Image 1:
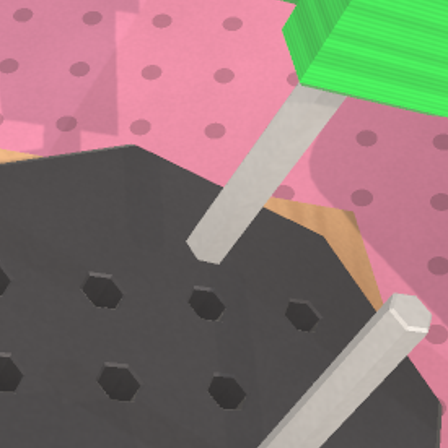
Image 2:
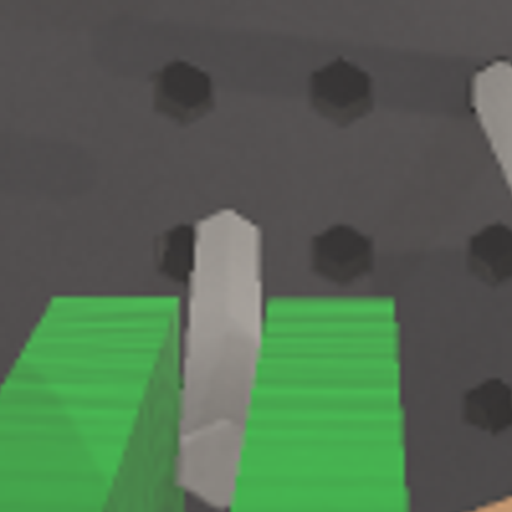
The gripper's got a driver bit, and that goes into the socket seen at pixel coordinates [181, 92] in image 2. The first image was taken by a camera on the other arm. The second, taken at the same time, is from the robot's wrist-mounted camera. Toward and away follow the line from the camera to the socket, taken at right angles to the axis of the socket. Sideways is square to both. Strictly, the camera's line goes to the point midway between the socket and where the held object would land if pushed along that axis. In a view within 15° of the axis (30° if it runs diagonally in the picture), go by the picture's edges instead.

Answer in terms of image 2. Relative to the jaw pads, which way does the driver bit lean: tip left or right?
left
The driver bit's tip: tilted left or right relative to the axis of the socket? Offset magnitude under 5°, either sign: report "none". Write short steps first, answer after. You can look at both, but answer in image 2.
Tip at x=226, y=240
30 mm back along its center line: x=223, y=387
If it were straight, that would be at x=193, y=387
The difference has a component of 29.2 px right
At about 17.64 px/mm, that's 29.2 / 17.64 = 1.7 mm
Its back end leans asin(1.7 / 30) = 3° that way, so its tip points left
Answer: none
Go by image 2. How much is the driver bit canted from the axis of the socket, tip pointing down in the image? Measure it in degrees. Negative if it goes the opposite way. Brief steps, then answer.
Tip at x=226, y=240
30 mm back along its center line: x=223, y=387
If it were straight, that would be at x=193, y=387
The difference has a component of 0.1 px down in the image
At about 16.41 px/mm, that's 0.1 / 16.41 = 0.0 mm
Its back end leans asin(0.0 / 30) = 0° that way
Answer: 0
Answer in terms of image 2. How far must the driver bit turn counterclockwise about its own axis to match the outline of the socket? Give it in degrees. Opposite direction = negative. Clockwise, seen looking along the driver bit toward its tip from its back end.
5
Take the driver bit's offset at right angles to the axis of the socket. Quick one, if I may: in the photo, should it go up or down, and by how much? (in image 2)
Up, 8.4 mm
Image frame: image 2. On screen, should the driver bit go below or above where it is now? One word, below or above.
above
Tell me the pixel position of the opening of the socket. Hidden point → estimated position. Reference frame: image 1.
x=208, y=303
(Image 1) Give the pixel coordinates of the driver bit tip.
x=205, y=247
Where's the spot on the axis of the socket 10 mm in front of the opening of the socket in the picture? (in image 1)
x=242, y=254
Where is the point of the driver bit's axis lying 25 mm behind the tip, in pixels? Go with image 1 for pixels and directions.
x=314, y=99
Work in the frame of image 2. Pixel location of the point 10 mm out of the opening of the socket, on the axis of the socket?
x=170, y=116
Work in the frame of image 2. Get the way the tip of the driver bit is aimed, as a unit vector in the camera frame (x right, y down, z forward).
[-0.08, -0.18, 0.98]
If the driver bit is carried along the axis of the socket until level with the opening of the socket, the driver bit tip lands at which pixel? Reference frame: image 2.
x=237, y=190
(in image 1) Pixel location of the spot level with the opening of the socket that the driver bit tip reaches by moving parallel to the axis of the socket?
x=153, y=325
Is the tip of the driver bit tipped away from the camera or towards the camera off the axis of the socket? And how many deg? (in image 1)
away, 3°
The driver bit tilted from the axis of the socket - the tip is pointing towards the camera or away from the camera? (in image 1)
away
